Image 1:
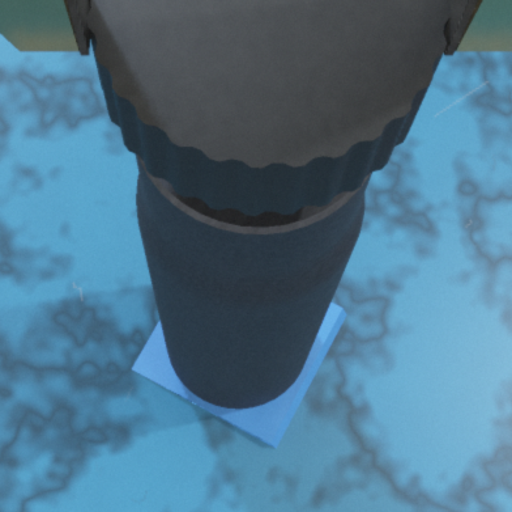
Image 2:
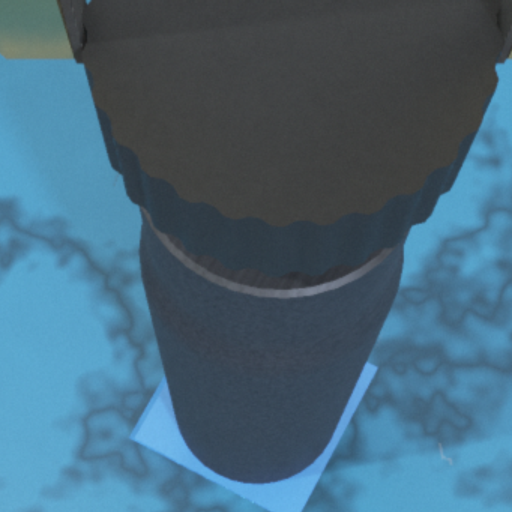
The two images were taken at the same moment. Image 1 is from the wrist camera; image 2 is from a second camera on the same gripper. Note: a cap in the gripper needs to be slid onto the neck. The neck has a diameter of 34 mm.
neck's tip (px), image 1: (258, 110)
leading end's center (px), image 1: (261, 63)
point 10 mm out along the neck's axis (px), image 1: (262, 67)
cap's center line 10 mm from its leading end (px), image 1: (267, 10)
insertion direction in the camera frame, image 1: [0.00, 0.19, 0.98]
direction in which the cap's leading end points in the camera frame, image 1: [-0.01, 0.19, 0.98]
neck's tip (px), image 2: (280, 154)
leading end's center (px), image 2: (286, 100)
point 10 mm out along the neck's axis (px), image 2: (284, 106)
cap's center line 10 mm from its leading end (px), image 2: (291, 41)
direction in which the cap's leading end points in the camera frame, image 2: [0.01, 0.19, 0.98]
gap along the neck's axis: 11.0 mm
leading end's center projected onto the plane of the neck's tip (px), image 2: (281, 152)
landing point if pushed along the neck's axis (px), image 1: (257, 111)

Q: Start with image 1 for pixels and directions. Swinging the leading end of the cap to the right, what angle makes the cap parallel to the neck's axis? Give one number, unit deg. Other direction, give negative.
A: 0

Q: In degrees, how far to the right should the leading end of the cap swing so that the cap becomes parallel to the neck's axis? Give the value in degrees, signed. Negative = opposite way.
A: 0

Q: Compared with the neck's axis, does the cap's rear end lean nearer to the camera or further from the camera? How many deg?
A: 0°

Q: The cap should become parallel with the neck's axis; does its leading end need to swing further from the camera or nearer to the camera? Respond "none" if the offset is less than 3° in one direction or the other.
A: none

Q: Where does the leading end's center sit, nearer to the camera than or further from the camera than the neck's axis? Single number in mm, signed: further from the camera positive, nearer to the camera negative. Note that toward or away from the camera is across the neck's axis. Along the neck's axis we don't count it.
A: -0.2

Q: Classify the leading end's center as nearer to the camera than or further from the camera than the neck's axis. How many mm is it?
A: 0.2 mm nearer
